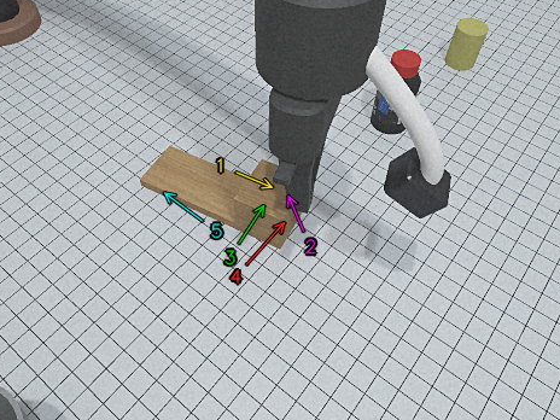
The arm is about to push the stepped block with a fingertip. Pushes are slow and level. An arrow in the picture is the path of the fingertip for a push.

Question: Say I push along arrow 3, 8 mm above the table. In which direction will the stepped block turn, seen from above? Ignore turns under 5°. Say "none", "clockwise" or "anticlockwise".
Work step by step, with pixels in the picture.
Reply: The push goes from (238, 243) to (263, 205).
In the picture, it goes mostly up.
The center of mass is at (246, 197). Projected to the push's height, it's at (246, 203).
The push's line passes right of the center of mass.
Pushing up, right of the center of mass, turns it counterclockwise.
Answer: anticlockwise
